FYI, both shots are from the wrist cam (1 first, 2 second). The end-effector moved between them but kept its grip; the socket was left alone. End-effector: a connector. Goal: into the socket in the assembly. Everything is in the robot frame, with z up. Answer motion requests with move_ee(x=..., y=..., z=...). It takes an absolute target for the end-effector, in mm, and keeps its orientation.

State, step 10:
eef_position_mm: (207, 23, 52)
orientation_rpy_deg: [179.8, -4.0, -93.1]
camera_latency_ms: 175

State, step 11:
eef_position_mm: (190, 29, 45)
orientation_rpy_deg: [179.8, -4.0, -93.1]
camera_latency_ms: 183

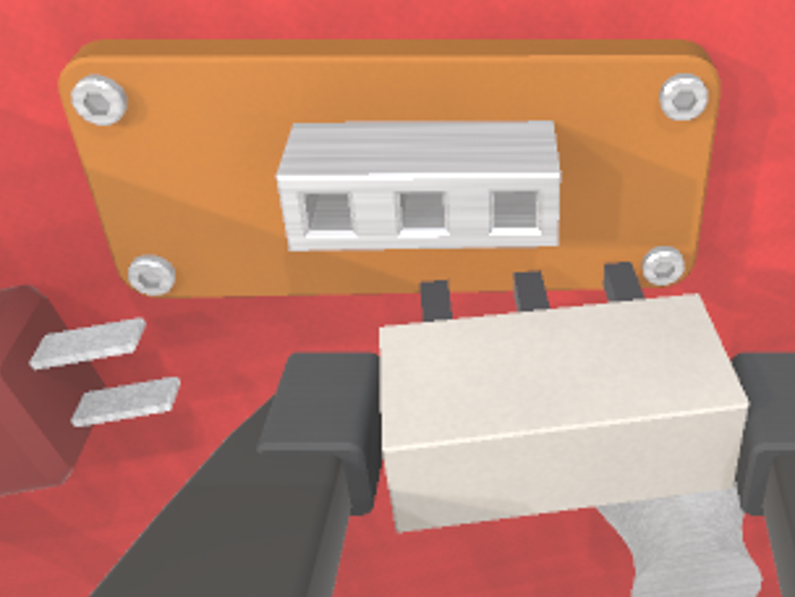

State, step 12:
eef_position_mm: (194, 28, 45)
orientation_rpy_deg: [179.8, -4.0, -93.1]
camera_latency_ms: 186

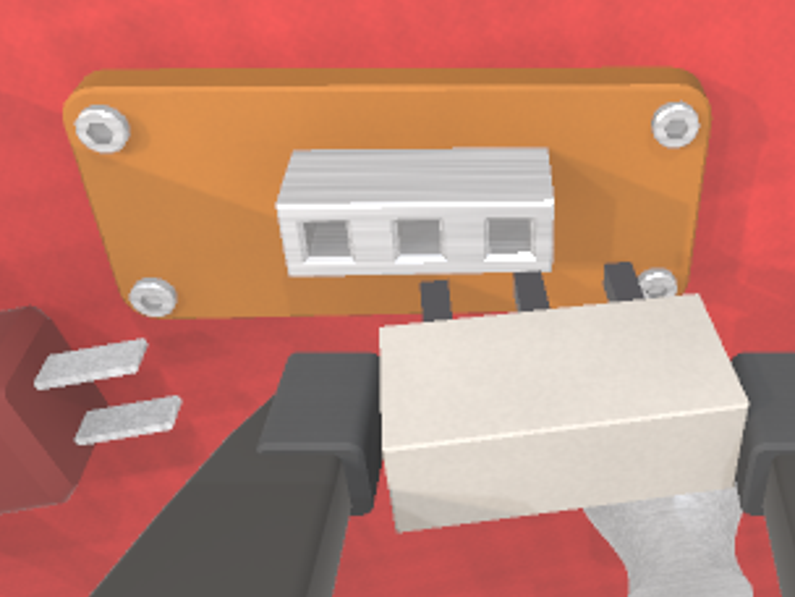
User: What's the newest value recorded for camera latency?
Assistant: 186 ms
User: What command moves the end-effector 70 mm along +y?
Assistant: move_ee(x=194, y=98, z=45)
